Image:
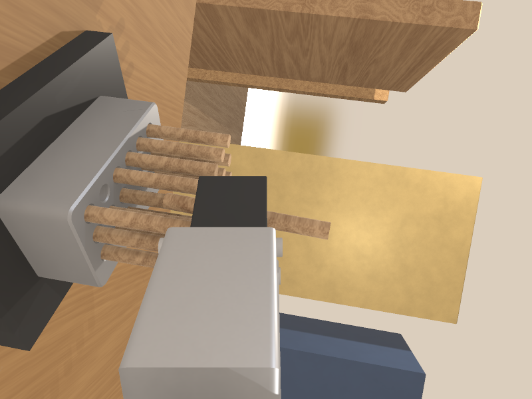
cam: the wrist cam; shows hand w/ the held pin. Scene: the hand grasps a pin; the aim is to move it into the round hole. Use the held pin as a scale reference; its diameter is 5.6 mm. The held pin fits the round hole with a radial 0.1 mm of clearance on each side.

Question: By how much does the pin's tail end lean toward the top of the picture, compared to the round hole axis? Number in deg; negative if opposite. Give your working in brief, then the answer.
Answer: Leading end at [166, 200]
50 mm back along its center line: [312, 227]
If it were straight, that would be at [313, 222]
The difference has a component of 5.1 px toward the bottom of the picture
At about 3.11 px/mm, that's 5.1 / 3.11 = 1.6 mm
Its tail end leans asin(1.6 / 50) = 2° that way, so its leading end points toward the top of the picture
Answer: -2

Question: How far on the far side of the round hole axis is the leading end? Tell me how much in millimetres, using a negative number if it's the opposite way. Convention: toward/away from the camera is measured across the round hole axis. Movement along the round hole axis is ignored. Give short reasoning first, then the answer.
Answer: Leading end at [166, 200], round hole at [104, 193]
Gap along the axis ≈ 23.4 mm
Pushed straight in, it lands at [101, 191]
Its miss has a component of 3.6 px nearer to the camera
Scale that way ≈ 1.5 px/mm
Offset = 3.6 / 1.5 = 2.4 mm
Answer: -2.4

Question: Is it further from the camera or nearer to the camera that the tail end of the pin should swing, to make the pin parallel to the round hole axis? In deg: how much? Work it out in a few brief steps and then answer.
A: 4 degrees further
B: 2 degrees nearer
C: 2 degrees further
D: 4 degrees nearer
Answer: If it were straight, the pin would be seen about 70° from end-on
It's seen about 66° from end-on
Its tail end leans 70 - 66 = 4° nearer to the camera, so its leading end points further from the camera
Answer: A
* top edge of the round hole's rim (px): [106, 185]
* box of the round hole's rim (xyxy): [100, 185, 109, 201]
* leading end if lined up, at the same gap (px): [168, 203]
